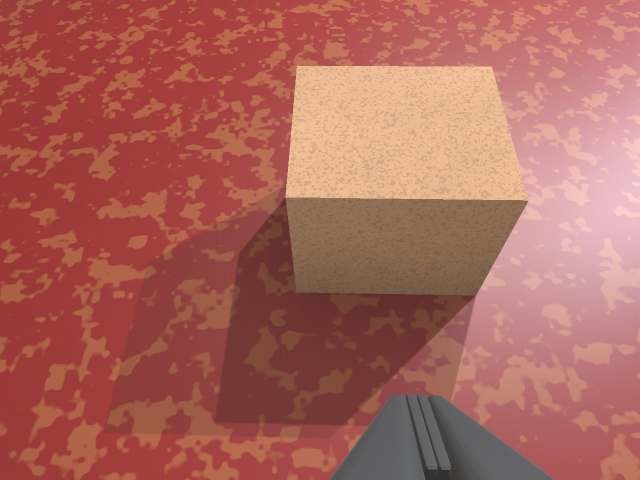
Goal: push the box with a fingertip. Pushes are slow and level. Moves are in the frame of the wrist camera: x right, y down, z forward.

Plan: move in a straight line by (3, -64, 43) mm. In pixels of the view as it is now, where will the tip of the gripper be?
(397, 189)

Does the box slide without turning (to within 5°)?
Yes

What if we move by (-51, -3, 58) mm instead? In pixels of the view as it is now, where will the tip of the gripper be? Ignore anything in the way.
(246, 354)

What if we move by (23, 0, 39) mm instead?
(461, 378)
